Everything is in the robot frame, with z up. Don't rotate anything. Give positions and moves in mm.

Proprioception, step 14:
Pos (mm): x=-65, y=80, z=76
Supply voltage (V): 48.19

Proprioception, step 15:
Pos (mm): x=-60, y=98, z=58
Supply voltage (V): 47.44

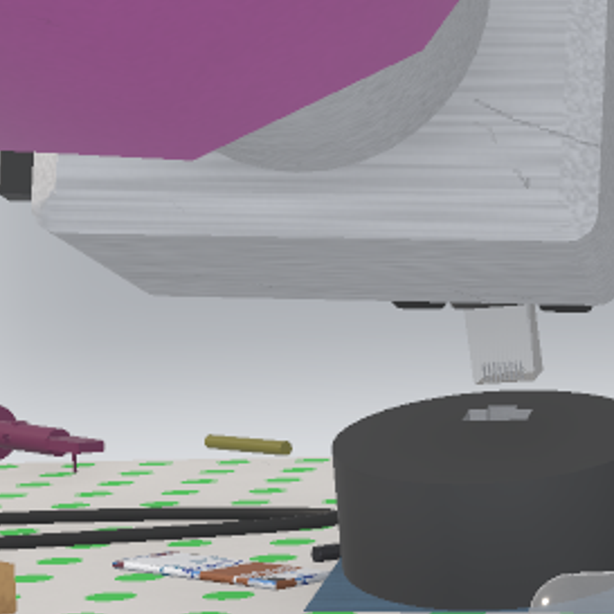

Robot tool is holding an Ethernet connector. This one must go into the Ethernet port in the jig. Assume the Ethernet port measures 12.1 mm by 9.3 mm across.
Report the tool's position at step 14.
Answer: x=-65, y=80, z=76
